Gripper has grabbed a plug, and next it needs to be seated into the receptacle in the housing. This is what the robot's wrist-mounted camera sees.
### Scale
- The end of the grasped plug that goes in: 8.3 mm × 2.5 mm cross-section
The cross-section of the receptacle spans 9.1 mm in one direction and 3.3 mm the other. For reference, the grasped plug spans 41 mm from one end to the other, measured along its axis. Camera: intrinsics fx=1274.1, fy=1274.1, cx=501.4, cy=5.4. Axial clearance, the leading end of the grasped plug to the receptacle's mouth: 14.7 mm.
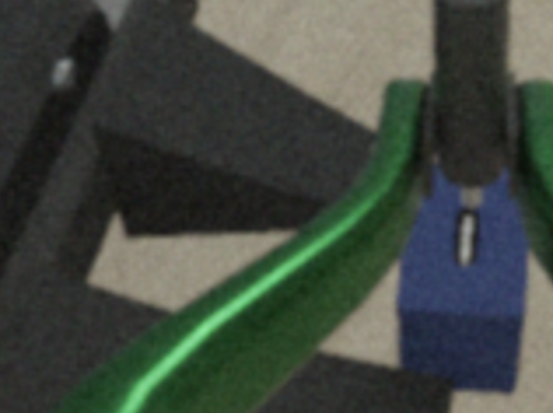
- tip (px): x=472, y=178
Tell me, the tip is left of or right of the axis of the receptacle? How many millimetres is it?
right, 0.4 mm
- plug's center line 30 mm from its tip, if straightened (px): x=480, y=16
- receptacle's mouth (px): x=466, y=235
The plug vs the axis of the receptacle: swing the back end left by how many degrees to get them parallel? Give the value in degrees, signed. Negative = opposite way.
-1.6
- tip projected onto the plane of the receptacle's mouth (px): x=468, y=242
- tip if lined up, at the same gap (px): x=469, y=172
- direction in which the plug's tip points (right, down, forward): [-0.02, 0.62, 0.78]
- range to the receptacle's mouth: 17.0 cm
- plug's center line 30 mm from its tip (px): x=471, y=29
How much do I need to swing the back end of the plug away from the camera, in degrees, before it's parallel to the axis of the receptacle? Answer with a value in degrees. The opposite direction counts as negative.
3.4
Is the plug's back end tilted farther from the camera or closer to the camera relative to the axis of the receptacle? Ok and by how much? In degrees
closer, 3.4 deg
